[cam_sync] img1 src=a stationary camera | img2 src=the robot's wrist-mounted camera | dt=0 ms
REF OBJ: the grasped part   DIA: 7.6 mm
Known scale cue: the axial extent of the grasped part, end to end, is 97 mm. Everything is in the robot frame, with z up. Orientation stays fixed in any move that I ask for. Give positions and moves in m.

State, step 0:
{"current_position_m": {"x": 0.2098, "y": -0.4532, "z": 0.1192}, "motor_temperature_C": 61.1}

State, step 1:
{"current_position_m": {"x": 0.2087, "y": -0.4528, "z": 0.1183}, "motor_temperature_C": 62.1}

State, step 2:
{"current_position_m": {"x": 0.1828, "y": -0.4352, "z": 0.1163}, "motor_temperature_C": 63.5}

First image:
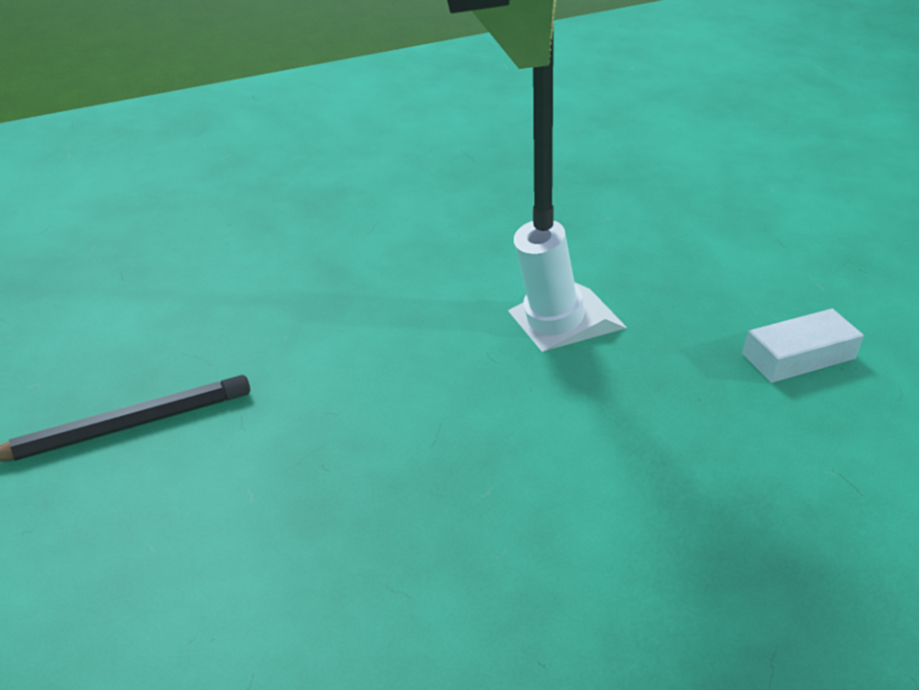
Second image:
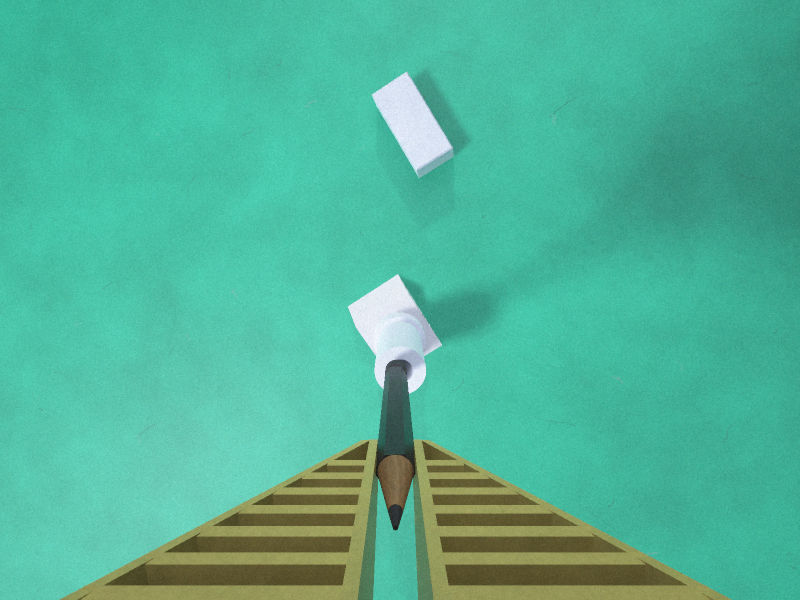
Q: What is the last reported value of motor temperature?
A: 63.5 C
